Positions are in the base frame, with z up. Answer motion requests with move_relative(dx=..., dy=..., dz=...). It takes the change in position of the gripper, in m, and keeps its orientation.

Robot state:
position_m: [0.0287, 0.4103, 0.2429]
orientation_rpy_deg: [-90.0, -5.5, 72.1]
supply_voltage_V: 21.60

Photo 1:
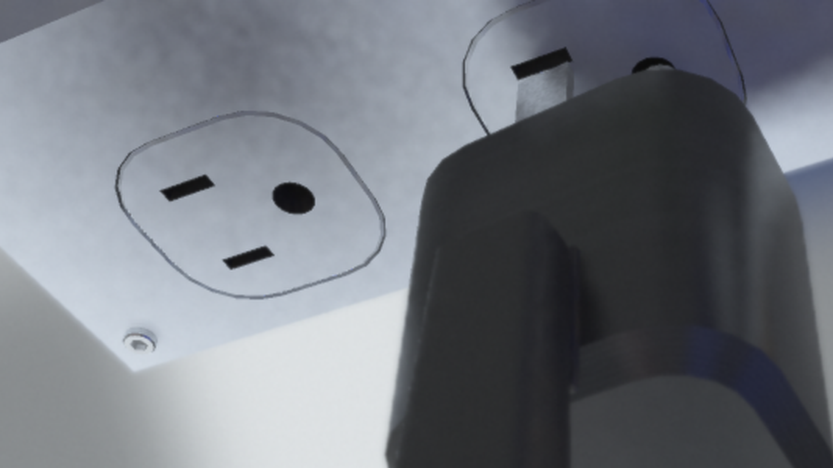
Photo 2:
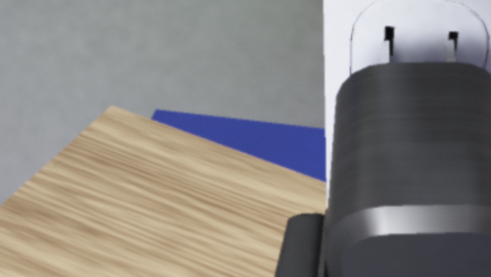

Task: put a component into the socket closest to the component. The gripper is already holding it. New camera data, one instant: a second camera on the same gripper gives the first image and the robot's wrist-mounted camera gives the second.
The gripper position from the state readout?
[0.0287, 0.4103, 0.2429]
